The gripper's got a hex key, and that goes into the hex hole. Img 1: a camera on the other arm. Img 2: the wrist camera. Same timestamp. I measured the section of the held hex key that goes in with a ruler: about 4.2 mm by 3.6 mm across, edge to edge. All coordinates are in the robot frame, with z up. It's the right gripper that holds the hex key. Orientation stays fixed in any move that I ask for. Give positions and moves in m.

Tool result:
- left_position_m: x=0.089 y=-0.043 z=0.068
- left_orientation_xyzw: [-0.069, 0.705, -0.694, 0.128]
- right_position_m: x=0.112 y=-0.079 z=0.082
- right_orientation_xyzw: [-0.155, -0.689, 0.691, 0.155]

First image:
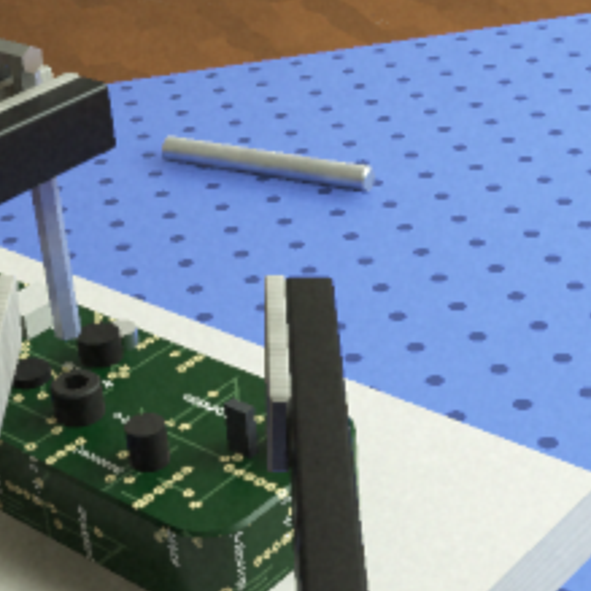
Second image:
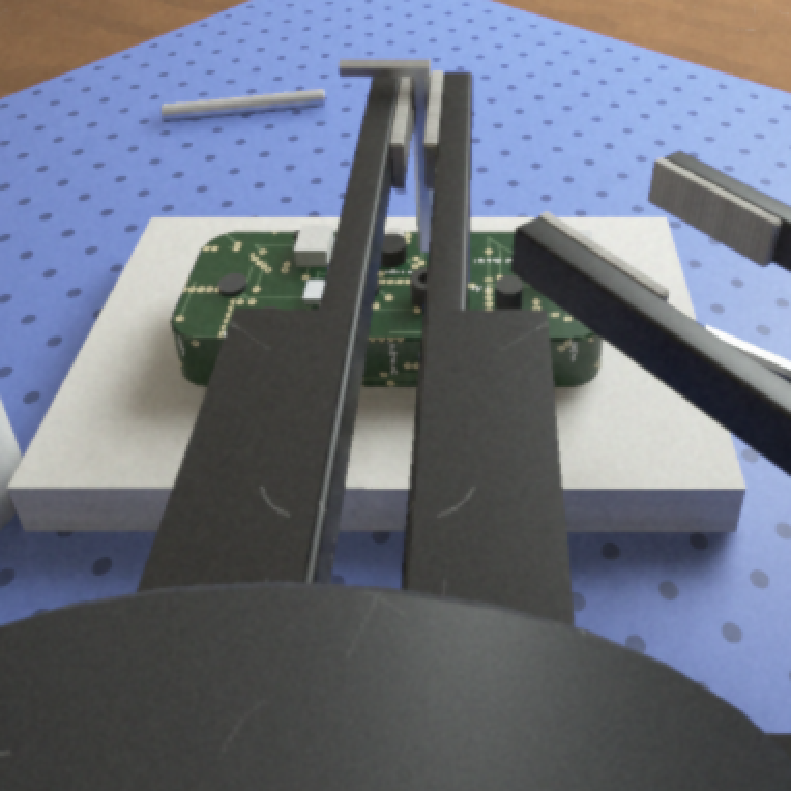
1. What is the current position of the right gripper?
x=0.112 y=-0.079 z=0.082

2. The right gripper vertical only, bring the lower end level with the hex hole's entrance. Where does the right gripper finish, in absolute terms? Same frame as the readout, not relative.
x=0.112 y=-0.079 z=0.073
